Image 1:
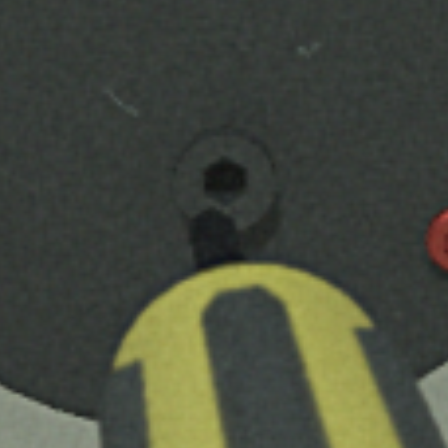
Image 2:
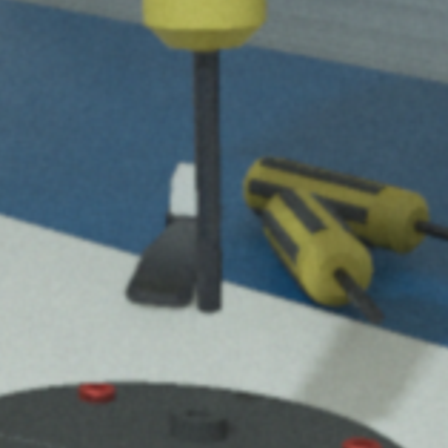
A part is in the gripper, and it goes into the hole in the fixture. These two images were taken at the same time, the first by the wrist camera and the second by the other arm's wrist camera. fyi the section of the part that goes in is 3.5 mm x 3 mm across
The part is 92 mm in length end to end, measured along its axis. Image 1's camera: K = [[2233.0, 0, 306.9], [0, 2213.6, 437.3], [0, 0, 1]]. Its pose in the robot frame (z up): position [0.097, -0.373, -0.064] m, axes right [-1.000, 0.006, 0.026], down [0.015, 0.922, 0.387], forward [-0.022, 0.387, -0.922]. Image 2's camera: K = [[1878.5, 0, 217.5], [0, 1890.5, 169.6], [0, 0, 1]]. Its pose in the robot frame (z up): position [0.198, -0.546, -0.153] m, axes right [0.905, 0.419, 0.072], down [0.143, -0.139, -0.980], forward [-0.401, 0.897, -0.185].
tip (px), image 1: (211, 228)
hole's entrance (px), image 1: (224, 184)
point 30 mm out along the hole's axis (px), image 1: (221, 312)
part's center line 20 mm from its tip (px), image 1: (230, 307)
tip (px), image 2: (209, 311)
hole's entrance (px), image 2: (199, 412)
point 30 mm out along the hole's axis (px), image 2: (215, 192)
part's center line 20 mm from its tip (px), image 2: (207, 162)
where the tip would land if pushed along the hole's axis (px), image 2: (202, 415)
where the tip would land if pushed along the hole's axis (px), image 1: (213, 174)
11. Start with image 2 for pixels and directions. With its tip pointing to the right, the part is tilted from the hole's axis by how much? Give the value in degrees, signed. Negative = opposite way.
5
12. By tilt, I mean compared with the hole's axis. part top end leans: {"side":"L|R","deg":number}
{"side":"L","deg":5}
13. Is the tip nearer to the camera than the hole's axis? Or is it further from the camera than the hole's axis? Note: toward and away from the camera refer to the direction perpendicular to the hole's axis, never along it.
nearer
